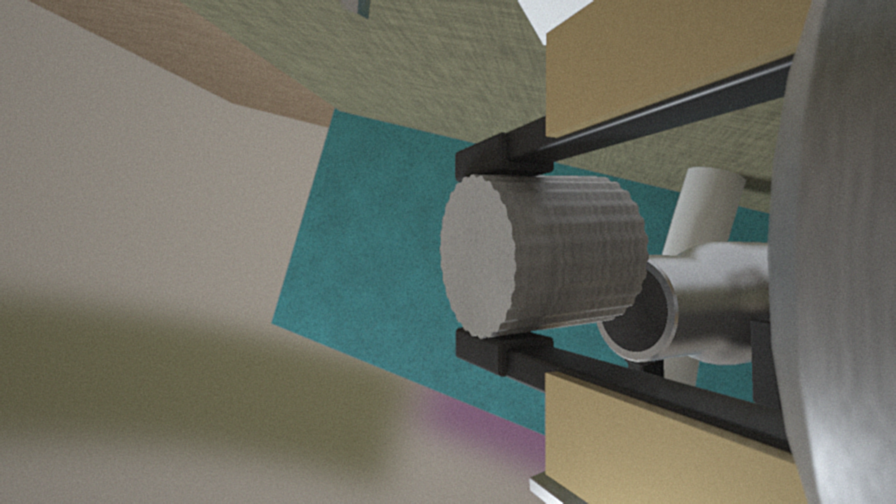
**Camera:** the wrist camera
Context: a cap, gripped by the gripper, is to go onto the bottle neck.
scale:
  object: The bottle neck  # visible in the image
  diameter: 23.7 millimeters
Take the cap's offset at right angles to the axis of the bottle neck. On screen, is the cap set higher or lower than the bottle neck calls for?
higher

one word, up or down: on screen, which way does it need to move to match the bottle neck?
down

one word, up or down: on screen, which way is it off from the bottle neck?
up

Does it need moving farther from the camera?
No.

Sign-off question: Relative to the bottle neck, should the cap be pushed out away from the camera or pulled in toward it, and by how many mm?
In toward the camera, 2 mm

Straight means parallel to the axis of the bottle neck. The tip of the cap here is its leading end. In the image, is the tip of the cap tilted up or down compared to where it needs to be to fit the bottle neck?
up

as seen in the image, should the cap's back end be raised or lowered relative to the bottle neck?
it should be raised.

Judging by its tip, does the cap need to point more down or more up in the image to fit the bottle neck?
down

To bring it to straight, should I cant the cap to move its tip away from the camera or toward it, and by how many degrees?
Tip away from the camera, 3°

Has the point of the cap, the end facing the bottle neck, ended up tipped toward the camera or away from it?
Toward the camera

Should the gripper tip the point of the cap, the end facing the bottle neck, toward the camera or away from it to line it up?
Away from it
